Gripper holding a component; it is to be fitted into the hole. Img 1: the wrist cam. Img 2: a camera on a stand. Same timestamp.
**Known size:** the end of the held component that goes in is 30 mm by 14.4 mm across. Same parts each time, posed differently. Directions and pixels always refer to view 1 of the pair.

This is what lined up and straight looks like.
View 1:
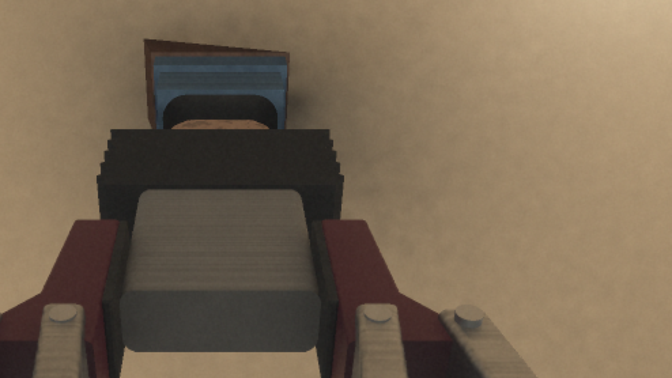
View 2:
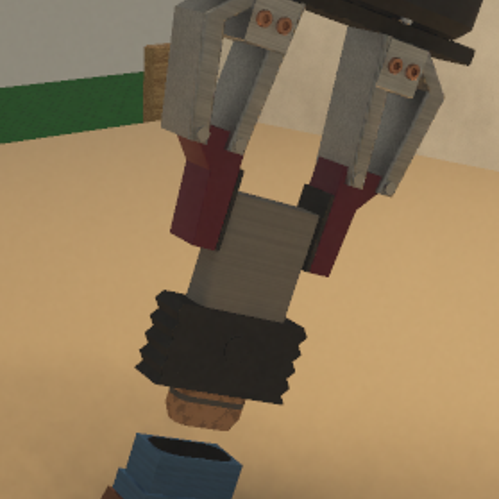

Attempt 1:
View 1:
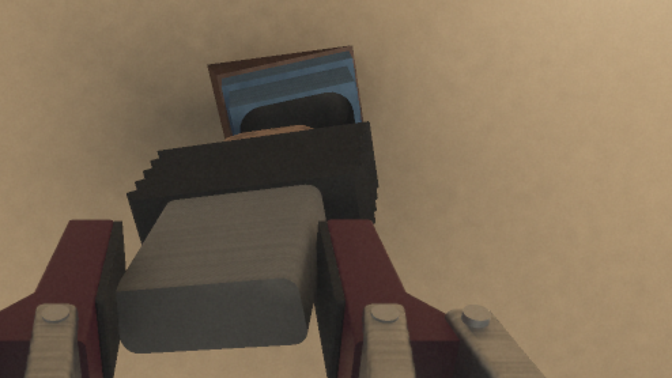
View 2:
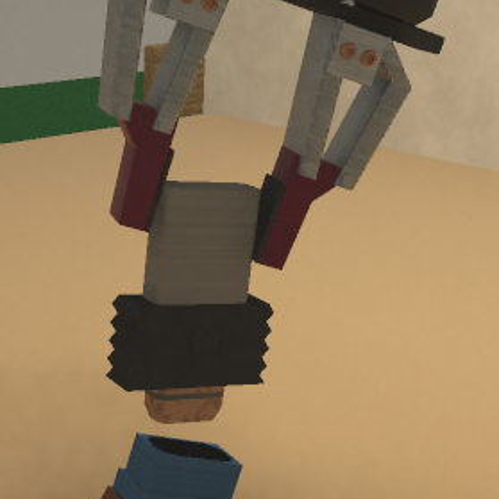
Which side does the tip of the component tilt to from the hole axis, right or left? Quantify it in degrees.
11° right
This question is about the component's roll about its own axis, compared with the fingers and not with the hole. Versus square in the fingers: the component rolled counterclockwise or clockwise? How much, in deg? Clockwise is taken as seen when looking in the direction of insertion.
13° counterclockwise

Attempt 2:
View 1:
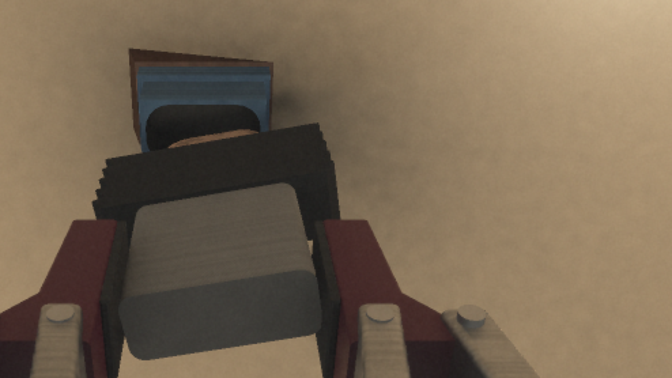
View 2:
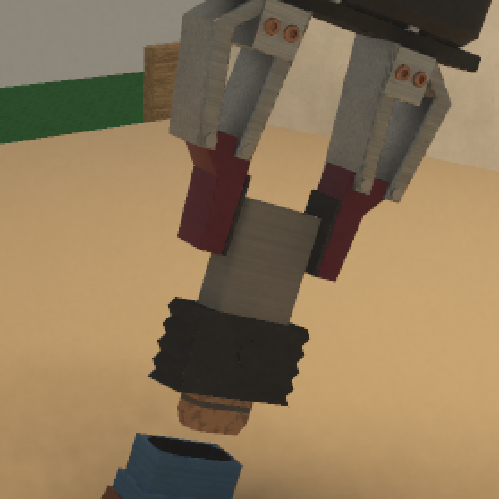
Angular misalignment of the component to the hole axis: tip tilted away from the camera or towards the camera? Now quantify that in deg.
4° away
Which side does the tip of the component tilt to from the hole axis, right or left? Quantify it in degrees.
1° left
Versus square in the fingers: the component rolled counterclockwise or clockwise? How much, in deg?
10° counterclockwise
